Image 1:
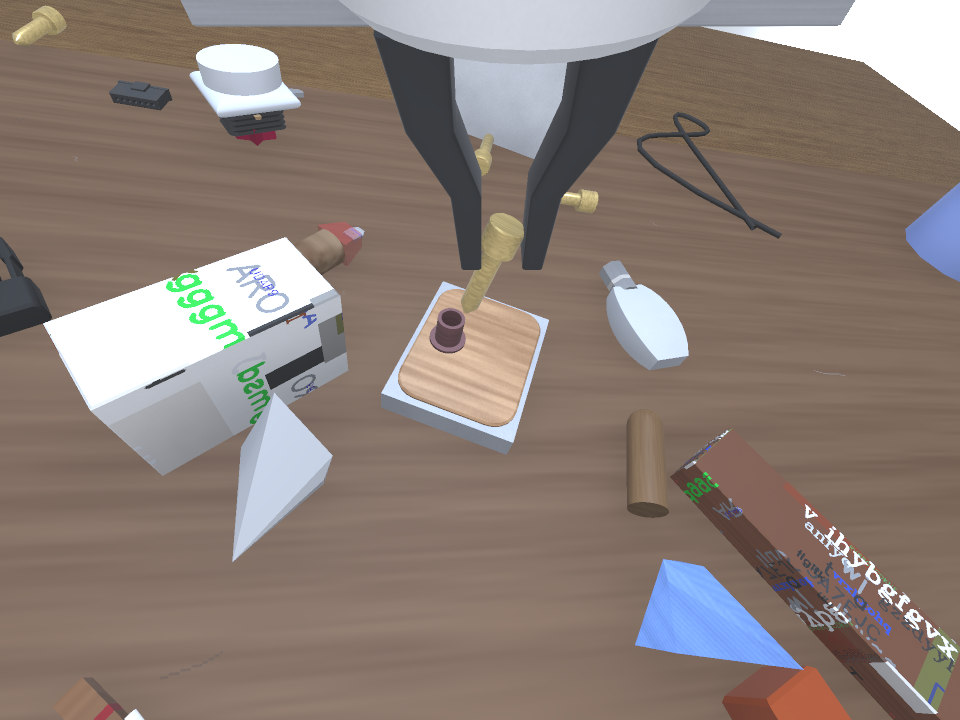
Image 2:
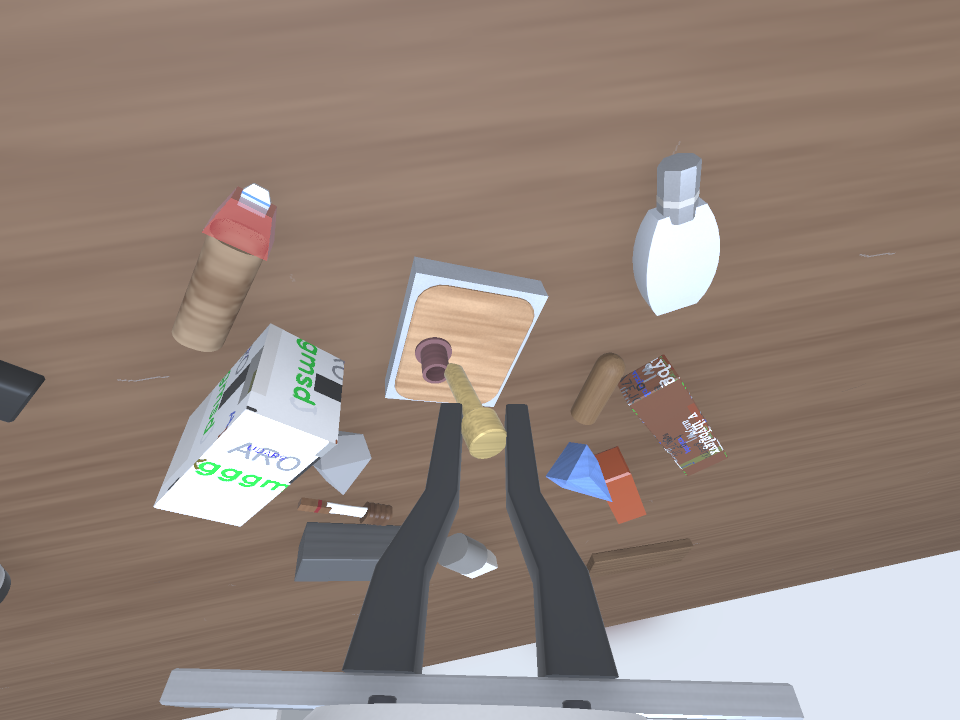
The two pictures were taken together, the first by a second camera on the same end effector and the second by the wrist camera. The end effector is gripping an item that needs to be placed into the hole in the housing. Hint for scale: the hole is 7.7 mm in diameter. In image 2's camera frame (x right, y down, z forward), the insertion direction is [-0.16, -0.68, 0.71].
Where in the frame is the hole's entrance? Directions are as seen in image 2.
[436, 373]
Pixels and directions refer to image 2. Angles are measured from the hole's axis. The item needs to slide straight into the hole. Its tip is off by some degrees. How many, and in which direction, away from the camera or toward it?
5 degrees, away from the camera.
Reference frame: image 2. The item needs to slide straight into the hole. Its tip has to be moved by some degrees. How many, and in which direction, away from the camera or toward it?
5 degrees, toward the camera.
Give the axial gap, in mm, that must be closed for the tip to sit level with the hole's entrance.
0.4 mm
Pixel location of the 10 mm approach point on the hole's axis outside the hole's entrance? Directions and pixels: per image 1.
[455, 300]
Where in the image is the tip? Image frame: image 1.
[465, 311]
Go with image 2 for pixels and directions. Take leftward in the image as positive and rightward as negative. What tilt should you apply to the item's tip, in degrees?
-11°
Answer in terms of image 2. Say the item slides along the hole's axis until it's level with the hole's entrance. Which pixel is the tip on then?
[450, 364]
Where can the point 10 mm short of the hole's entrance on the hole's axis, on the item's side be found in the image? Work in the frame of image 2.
[439, 393]
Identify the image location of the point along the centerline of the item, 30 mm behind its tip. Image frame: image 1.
[496, 248]
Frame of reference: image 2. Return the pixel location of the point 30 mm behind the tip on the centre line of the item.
[478, 422]
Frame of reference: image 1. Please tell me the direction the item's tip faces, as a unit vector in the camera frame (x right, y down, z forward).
[-0.36, 0.61, 0.70]
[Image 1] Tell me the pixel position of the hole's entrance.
[451, 318]
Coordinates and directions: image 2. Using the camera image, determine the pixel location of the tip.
[450, 365]
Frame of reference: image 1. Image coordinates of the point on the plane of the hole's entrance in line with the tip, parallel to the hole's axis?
[465, 312]
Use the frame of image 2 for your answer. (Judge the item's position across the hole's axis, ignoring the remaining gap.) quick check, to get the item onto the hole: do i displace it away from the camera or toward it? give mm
away from the camera, 3.8 mm
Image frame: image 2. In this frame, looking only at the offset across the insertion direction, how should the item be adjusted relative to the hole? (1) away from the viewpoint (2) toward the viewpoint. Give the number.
1
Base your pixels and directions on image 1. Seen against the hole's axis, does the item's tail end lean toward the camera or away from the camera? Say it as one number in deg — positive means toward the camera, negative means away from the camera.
-6
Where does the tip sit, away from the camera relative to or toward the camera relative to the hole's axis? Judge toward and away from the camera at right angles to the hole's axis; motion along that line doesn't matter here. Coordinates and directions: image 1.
Away
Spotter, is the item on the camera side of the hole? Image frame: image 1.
No
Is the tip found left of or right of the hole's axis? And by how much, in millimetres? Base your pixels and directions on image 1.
Right, 4.7 mm
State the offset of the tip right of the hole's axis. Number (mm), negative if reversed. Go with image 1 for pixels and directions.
4.7
